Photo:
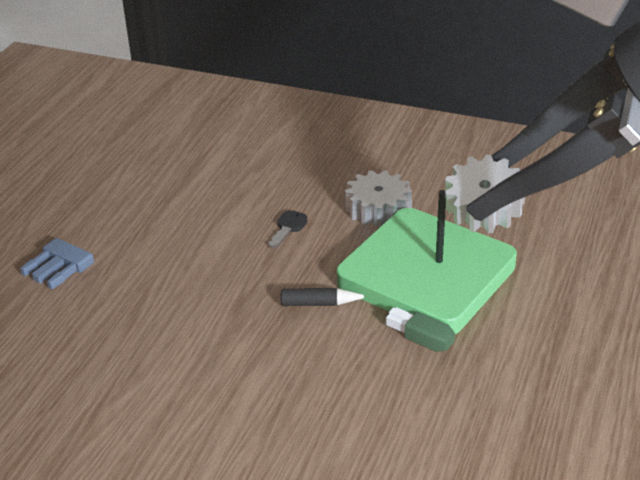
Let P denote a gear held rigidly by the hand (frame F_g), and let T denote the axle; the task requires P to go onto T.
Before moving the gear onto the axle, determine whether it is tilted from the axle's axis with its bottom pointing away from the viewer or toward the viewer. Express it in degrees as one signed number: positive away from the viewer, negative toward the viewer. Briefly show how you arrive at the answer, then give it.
If it were straight, the gear would be seen about 55° from end-on
It's seen about 40° from end-on
Its top leans 55 - 40 = 15° toward the viewer, so its bottom points away from the viewer
Answer: 15
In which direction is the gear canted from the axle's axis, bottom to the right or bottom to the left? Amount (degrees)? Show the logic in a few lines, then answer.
Bottom at (484, 202)
10 mm back along its center line: (484, 192)
If it were straight, that would be at (485, 189)
The difference has a component of 0.9 px to the left
At about 1.64 px/mm, that's 0.9 / 1.64 = 0.5 mm
Its top leans asin(0.5 / 10) = 3° that way, so its bottom points to the right
Answer: 3 degrees right
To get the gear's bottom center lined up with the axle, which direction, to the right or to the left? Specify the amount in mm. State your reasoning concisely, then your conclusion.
Bottom at (484, 202), axle at (442, 192)
Gap along the axis ≈ 6.5 mm
Pushed straight on, it lands at (484, 211)
Its miss has a component of 42.6 px to the right
Scale that way ≈ 1.59 px/mm
Offset = 42.6 / 1.59 = 26.8 mm
Answer: 26.8 mm left
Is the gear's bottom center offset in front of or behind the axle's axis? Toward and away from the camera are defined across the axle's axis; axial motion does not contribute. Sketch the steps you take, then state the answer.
Bottom at (484, 202), axle at (442, 192)
Gap along the axis ≈ 6.5 mm
Pushed straight on, it lands at (484, 211)
Its miss has a component of 16.5 px toward the viewer
Scale that way ≈ 0.91 px/mm
Offset = 16.5 / 0.91 = 18.1 mm
Answer: in front
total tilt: 15 degrees
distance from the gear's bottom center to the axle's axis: 32.3 mm
